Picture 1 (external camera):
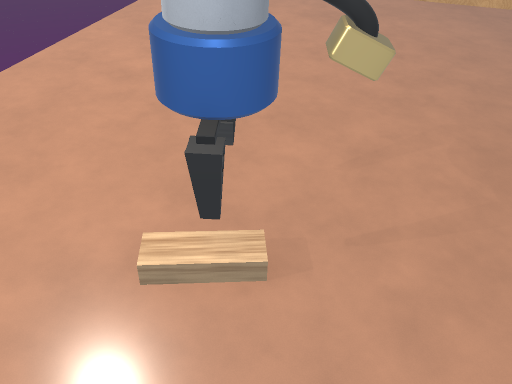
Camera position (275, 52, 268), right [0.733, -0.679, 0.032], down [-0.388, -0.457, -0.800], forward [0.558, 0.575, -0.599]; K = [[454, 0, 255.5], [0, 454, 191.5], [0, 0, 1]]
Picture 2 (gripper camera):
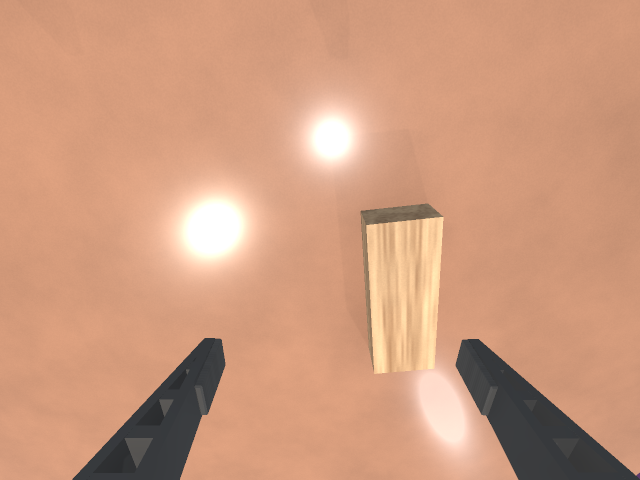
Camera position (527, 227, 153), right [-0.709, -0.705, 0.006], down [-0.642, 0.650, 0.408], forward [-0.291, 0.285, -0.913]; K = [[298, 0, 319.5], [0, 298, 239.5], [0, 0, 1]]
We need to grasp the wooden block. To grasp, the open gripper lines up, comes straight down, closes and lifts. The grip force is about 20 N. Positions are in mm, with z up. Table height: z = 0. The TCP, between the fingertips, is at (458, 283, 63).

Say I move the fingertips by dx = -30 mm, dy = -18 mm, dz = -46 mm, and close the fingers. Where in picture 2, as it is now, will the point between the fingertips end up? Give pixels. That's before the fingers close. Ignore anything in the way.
(396, 301)

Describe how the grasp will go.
It's held firmly, and lifts cleanly.

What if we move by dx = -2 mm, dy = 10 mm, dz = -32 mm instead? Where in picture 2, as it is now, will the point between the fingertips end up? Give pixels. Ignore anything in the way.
(326, 318)

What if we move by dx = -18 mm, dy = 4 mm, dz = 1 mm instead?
(363, 381)

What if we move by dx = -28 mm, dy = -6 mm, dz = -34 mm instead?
(382, 325)

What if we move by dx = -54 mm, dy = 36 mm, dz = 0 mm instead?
(363, 451)

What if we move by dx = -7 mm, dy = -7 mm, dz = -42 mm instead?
(354, 290)

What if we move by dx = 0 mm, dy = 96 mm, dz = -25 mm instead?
(215, 409)

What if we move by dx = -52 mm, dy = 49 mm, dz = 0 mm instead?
(341, 461)
